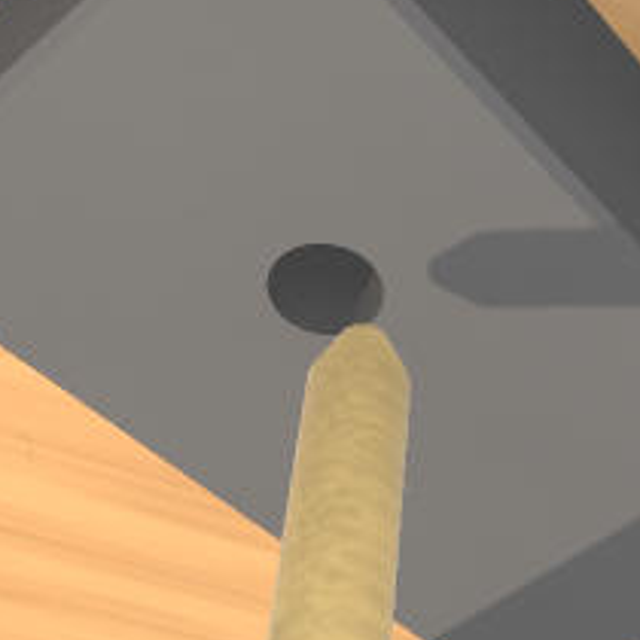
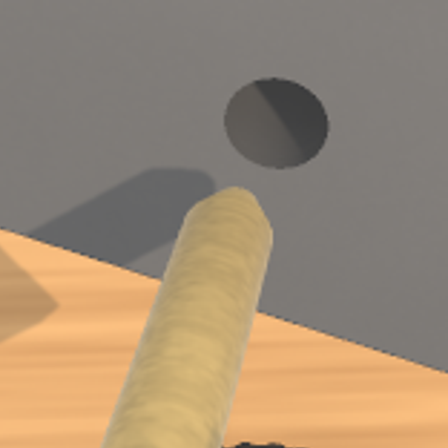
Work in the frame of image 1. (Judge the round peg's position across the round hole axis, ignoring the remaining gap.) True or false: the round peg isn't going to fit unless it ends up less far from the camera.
False
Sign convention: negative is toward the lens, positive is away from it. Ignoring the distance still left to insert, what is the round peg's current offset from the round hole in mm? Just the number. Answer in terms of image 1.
-2.4
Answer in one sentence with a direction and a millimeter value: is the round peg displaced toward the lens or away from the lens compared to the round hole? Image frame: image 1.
It is displaced 2.4 mm toward the lens.
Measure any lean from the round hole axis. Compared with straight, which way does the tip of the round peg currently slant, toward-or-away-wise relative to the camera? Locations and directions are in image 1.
Toward the camera
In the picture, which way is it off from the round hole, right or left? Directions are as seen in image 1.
right
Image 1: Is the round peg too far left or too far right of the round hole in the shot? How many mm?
Right, 3.6 mm
